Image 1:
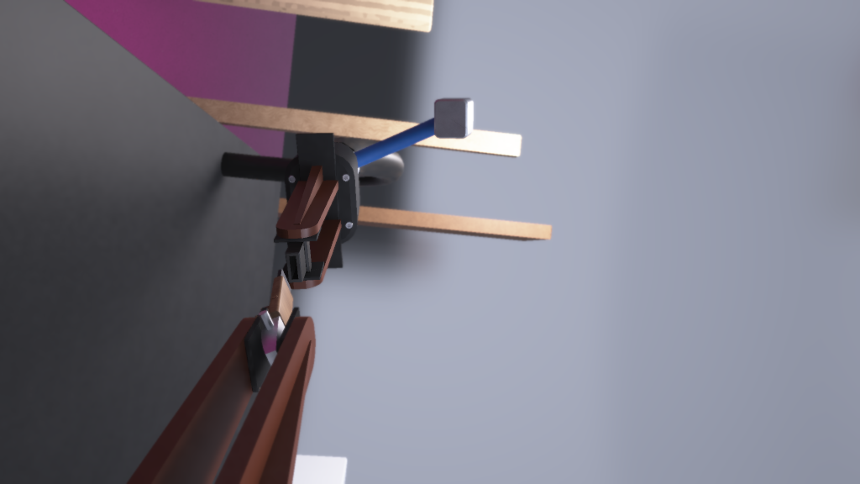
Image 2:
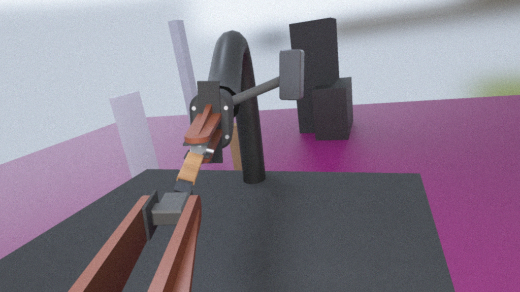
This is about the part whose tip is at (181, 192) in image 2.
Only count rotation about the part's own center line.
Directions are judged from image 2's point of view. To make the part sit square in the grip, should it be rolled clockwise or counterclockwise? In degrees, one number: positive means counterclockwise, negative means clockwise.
17

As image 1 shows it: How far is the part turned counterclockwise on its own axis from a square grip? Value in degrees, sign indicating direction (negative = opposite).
17
